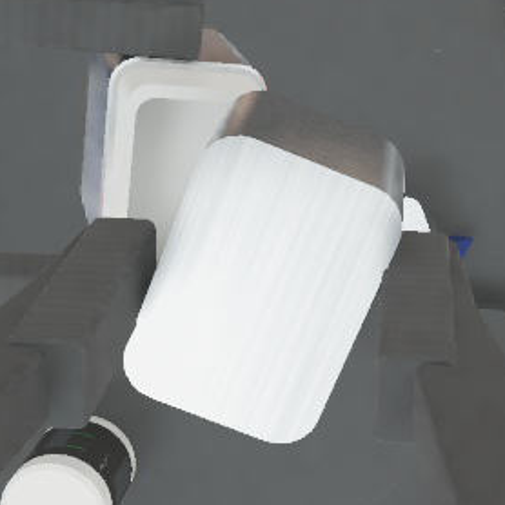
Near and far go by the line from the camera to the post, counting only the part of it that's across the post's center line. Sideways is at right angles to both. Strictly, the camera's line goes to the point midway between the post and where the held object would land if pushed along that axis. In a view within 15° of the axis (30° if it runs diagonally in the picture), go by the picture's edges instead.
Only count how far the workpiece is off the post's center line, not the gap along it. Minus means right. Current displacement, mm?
-9.4 mm
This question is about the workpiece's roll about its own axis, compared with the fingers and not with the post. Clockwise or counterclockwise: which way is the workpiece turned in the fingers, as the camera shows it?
clockwise
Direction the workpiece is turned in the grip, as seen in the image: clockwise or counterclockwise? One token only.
clockwise
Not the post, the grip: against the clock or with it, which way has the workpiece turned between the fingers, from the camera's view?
with
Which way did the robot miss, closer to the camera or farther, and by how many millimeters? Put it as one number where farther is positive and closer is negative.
+5.3 mm
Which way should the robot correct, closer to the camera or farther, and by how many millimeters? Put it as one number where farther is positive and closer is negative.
-5.3 mm
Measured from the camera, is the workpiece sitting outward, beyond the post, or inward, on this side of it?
Outward
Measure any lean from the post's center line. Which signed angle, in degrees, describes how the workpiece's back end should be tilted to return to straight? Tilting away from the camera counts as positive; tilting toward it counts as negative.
+9°
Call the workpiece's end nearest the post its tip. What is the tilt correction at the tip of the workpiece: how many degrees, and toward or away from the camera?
9° toward the camera
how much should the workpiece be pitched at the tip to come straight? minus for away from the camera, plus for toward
+9°
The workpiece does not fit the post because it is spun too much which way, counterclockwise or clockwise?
clockwise
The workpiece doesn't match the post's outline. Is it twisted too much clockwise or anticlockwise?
clockwise
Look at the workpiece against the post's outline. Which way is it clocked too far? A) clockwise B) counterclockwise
A
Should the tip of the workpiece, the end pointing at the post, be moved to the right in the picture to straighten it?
No
